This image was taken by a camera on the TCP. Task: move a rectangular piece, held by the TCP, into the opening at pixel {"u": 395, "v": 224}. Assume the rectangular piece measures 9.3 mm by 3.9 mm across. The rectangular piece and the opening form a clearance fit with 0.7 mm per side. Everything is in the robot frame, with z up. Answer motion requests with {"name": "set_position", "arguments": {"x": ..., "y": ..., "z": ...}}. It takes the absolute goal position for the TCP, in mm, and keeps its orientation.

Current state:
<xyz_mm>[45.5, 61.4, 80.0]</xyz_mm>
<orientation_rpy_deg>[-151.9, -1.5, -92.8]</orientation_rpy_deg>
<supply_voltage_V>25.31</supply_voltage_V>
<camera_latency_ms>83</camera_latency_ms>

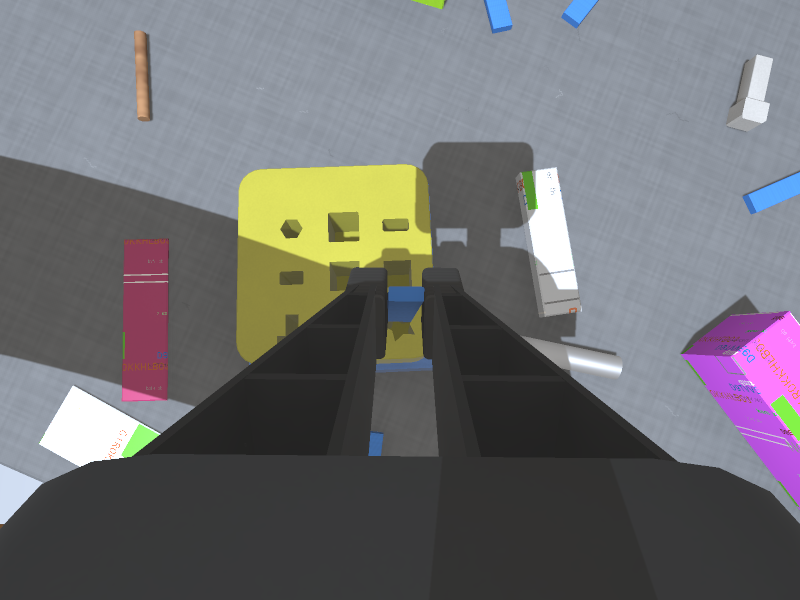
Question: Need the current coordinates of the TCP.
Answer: [45.5, 61.4, 80.0]
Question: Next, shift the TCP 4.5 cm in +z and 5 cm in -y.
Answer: {"name": "set_position", "arguments": {"x": 45.5, "y": 11.4, "z": 125.0}}
